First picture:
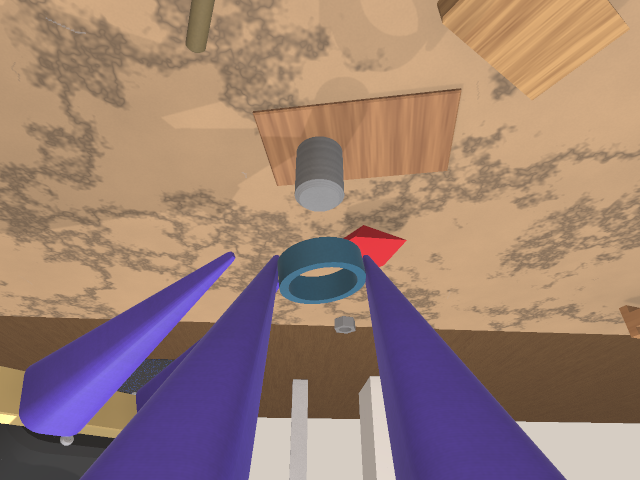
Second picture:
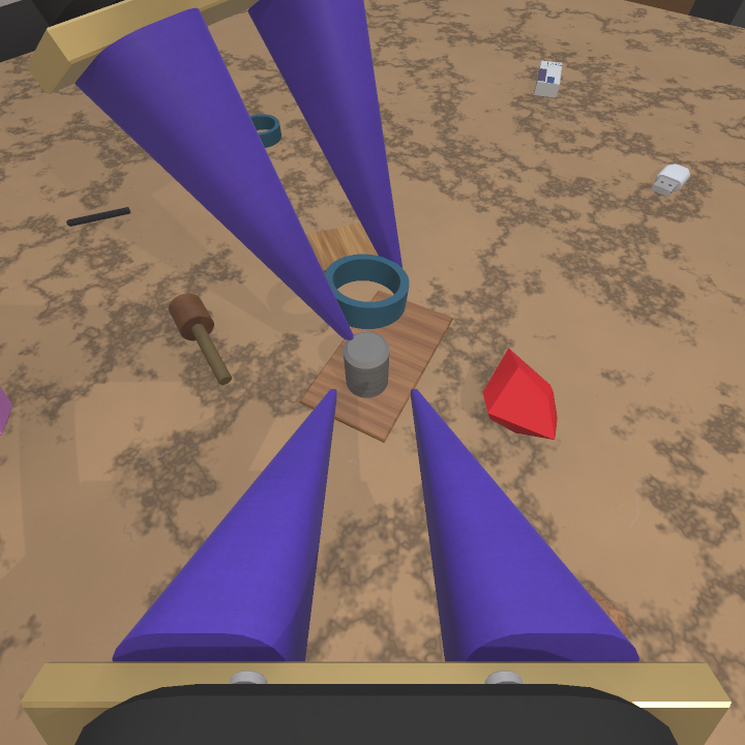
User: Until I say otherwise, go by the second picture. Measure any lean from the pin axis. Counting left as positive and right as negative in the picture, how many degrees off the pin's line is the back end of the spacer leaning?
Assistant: -4.7°

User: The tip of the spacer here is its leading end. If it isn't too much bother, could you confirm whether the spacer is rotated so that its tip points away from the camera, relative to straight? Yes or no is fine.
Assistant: No

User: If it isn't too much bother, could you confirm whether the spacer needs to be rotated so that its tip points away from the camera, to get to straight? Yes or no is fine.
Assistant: Yes
